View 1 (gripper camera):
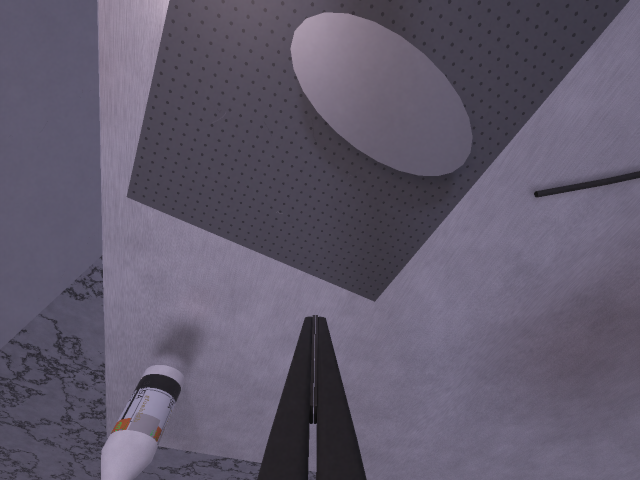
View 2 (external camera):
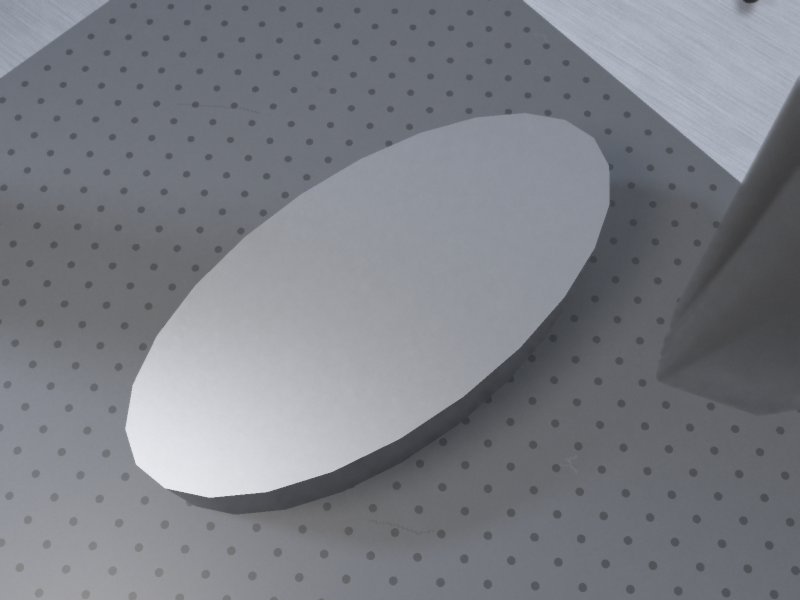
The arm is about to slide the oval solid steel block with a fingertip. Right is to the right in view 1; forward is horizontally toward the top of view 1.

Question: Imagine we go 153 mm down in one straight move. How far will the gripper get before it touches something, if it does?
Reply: All the way
